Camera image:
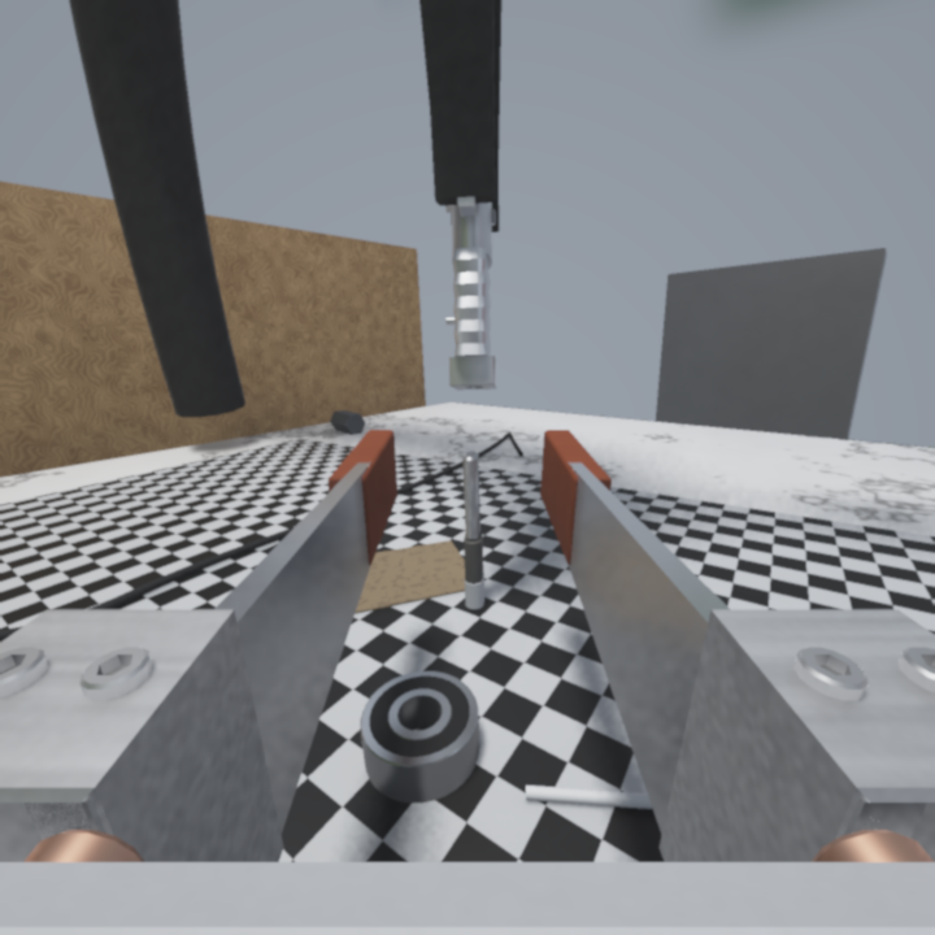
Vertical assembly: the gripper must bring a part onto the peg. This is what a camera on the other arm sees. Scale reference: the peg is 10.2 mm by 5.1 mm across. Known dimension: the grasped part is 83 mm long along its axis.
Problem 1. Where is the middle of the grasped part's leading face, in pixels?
(474, 387)

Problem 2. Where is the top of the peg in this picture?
(470, 454)

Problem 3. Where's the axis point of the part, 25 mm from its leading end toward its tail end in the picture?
(473, 311)

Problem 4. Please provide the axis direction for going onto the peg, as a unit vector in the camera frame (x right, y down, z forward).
[0.03, 0.96, 0.27]

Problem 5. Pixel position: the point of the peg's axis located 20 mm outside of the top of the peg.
(468, 397)

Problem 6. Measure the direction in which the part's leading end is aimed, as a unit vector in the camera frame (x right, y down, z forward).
[0.02, 0.99, 0.10]

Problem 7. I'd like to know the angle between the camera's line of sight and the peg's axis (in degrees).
76

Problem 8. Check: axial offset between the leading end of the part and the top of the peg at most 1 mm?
no

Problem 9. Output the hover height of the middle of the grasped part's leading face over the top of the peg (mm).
23

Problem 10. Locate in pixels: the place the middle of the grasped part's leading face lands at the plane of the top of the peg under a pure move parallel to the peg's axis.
(476, 454)

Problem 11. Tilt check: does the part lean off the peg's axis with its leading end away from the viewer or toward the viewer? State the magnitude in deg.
10° toward

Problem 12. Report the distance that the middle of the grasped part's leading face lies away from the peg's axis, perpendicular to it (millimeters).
2
